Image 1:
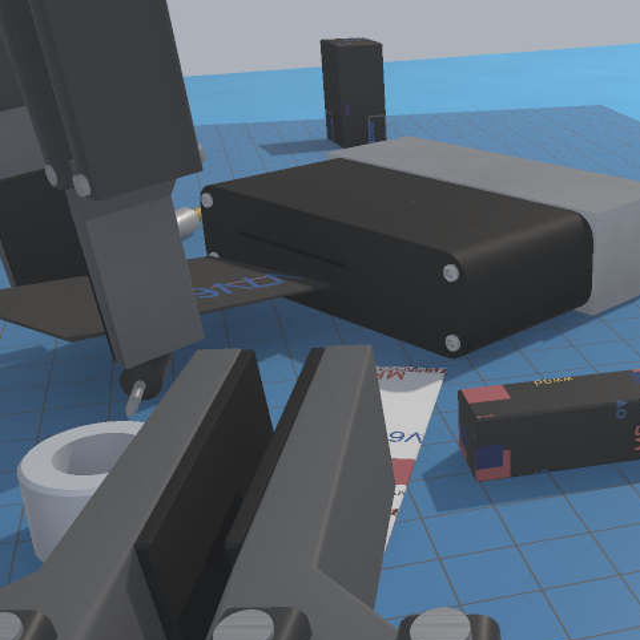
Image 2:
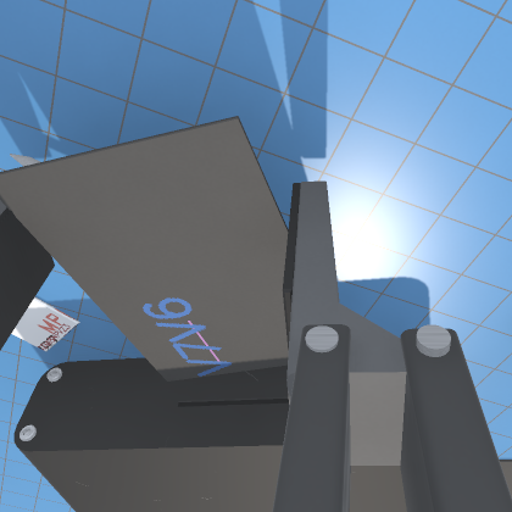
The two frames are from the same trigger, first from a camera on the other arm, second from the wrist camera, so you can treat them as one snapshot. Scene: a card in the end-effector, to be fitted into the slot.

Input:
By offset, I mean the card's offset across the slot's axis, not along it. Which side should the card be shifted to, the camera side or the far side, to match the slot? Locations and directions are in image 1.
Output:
The far side, 0.7 mm.
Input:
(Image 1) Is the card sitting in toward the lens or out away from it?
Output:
in
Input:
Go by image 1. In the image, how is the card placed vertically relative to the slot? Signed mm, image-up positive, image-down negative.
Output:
-4.8 mm
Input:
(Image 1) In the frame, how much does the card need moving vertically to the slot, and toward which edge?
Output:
4.8 mm, toward the top edge
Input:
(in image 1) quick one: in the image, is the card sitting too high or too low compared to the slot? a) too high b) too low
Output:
b
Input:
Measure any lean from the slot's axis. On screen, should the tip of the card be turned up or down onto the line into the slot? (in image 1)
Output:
up
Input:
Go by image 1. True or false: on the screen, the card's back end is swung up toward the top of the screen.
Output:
True
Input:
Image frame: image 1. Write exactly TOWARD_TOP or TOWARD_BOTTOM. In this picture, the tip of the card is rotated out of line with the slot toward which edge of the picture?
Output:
TOWARD_BOTTOM
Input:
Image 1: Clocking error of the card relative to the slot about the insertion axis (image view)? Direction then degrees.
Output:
CCW 2 deg
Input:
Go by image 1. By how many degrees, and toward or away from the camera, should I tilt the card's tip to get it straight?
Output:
8 degrees, toward the camera.
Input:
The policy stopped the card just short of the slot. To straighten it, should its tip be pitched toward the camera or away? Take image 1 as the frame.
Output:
Its tip should be pitched toward the camera.
